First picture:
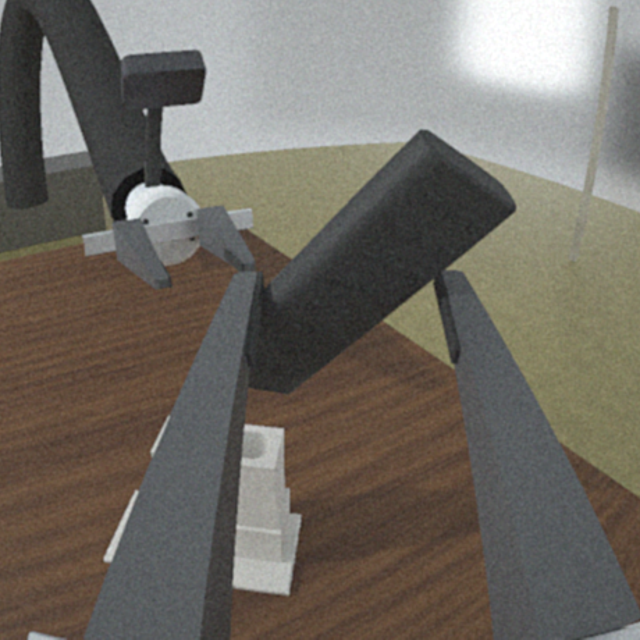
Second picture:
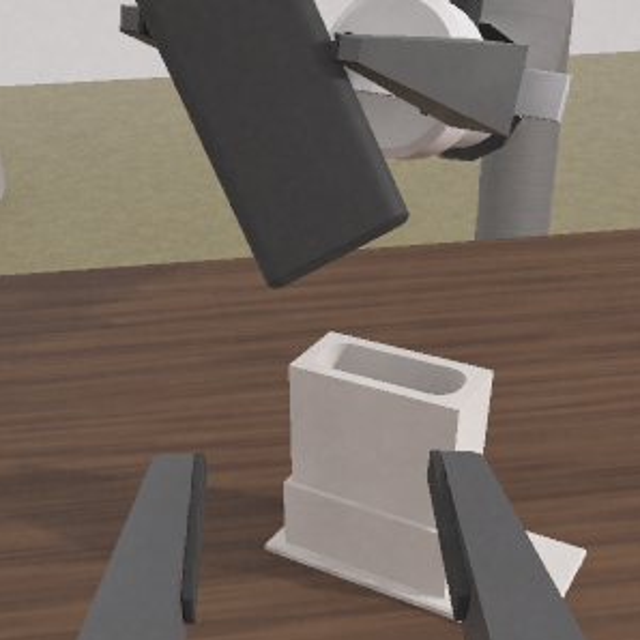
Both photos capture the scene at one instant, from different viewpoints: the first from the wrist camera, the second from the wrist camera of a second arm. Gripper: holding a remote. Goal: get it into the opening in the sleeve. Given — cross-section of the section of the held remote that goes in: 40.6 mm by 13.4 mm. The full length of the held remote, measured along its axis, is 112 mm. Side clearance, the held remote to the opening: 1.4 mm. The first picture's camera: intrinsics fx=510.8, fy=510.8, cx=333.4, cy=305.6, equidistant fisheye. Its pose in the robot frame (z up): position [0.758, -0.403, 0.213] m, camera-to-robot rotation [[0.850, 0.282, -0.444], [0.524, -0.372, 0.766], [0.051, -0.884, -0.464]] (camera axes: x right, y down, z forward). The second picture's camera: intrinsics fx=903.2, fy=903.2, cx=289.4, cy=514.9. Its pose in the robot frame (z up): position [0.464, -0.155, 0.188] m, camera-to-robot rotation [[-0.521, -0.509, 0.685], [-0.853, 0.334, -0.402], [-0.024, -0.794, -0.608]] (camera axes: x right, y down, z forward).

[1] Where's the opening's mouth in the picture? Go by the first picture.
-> [217, 440]
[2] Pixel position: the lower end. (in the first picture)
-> [249, 374]
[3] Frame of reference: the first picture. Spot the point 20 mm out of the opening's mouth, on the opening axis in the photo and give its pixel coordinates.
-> [213, 403]
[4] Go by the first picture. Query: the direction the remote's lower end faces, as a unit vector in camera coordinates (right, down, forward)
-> [-0.62, 0.55, 0.56]
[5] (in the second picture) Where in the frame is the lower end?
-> [339, 254]
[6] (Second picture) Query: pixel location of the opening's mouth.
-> [390, 367]
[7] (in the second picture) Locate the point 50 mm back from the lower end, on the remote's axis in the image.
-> [256, 73]
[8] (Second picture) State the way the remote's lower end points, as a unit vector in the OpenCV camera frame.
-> [0.43, 0.90, 0.09]
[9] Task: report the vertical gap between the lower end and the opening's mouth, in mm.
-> 32 mm
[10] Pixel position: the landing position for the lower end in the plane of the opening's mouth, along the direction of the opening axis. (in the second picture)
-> [338, 364]
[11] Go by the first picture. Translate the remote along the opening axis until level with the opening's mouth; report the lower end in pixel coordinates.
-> [252, 436]
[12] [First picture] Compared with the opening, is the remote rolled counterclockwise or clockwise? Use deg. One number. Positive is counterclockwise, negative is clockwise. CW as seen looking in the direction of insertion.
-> 26.0
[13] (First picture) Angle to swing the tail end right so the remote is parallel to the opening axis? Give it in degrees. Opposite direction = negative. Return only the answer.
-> -31.0
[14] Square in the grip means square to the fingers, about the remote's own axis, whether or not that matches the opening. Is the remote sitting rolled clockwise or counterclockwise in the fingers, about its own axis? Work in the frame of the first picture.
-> counterclockwise
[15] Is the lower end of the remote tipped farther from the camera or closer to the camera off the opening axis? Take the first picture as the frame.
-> farther
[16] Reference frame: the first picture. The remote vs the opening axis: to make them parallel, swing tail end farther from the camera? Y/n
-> yes
